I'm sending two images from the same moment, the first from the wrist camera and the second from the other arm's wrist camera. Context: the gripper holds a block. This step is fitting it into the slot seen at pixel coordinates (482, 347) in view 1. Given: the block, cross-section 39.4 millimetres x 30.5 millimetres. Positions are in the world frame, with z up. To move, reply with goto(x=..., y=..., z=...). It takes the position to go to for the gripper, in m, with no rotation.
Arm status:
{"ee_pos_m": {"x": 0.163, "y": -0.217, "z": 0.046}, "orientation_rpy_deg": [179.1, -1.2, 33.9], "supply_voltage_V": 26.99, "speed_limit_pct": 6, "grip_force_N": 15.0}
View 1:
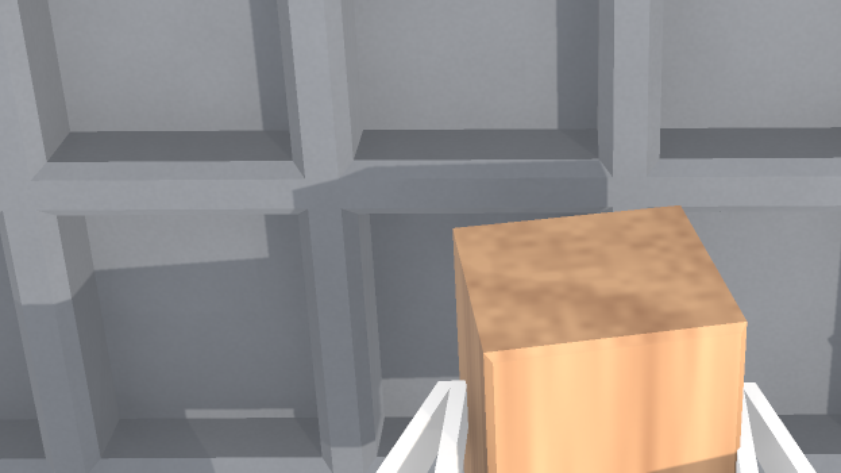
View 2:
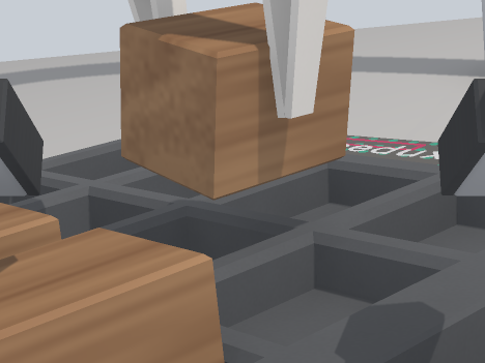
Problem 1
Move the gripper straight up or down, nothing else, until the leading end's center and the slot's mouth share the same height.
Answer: goto(x=0.163, y=-0.217, z=0.028)
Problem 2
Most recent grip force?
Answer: 15.0 N
